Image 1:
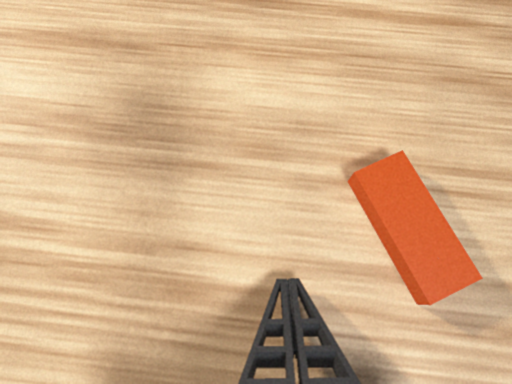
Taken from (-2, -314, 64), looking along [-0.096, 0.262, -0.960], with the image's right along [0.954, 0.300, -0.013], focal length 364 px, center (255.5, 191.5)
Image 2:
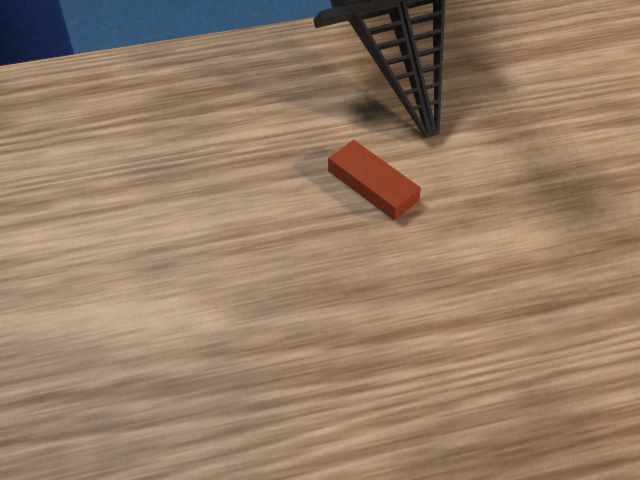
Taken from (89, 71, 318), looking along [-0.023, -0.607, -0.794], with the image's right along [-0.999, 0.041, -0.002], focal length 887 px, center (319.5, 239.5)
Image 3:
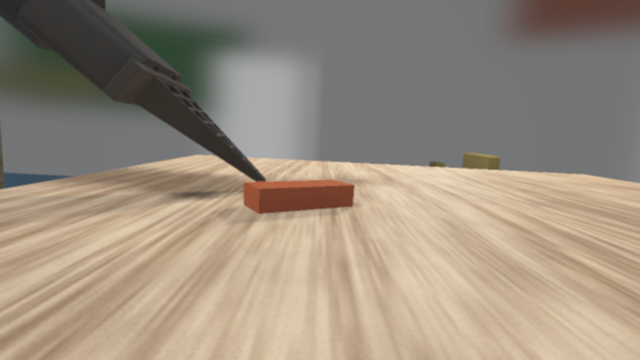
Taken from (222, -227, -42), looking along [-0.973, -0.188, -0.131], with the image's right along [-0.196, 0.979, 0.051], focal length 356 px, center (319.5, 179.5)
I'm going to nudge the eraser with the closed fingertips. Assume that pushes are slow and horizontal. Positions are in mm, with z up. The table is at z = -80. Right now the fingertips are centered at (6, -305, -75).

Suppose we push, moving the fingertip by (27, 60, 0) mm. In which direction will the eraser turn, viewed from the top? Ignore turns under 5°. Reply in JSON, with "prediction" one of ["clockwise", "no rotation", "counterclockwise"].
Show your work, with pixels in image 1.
The push goes from (287, 282) to (391, 157).
In image 1, it goes mostly up.
The center of mass is at (409, 225).
The push's line passes left of the center of mass.
Pushing up, left of the center of mass, turns it clockwise.
Answer: {"prediction": "clockwise"}

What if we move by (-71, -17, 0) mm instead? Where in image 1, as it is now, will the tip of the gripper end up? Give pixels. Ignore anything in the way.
(94, 267)

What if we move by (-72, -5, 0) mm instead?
(104, 237)

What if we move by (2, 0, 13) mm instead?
(297, 282)

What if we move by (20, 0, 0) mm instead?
(341, 300)
